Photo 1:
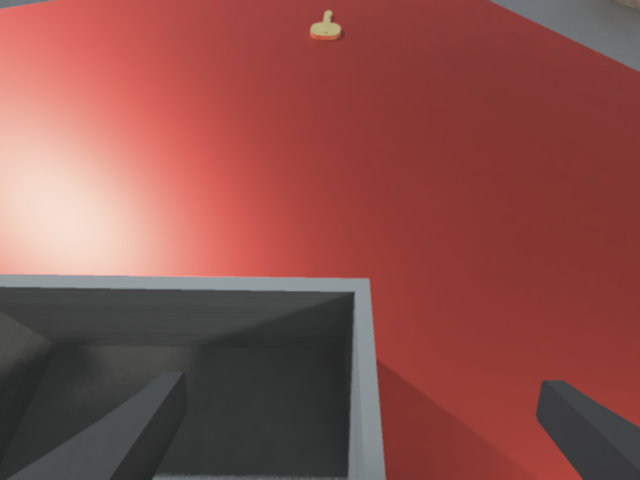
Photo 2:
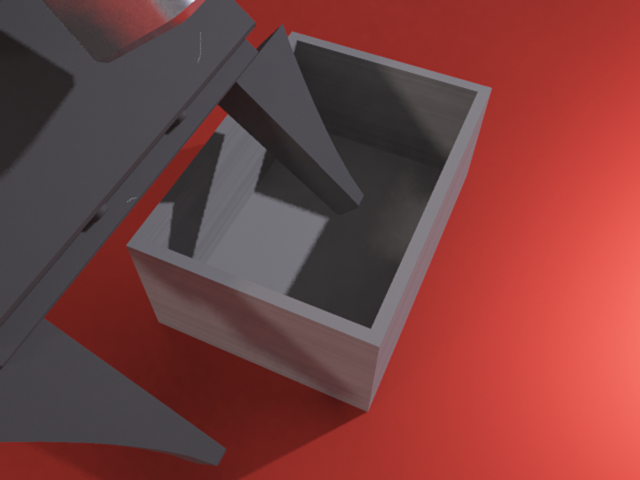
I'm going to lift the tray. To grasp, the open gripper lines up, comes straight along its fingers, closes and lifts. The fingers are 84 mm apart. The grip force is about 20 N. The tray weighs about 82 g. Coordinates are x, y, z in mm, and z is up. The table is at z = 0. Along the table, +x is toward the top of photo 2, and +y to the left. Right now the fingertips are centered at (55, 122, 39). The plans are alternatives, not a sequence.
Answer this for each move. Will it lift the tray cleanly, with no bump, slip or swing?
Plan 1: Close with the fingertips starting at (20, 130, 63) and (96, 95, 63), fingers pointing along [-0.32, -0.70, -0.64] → No.
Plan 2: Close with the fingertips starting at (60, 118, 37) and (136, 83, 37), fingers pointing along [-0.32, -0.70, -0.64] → No.
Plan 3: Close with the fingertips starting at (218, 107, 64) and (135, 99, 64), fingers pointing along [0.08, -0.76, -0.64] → No.
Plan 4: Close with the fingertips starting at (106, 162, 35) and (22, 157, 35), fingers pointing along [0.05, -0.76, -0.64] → No.
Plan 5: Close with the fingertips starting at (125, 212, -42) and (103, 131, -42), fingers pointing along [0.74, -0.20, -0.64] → No.
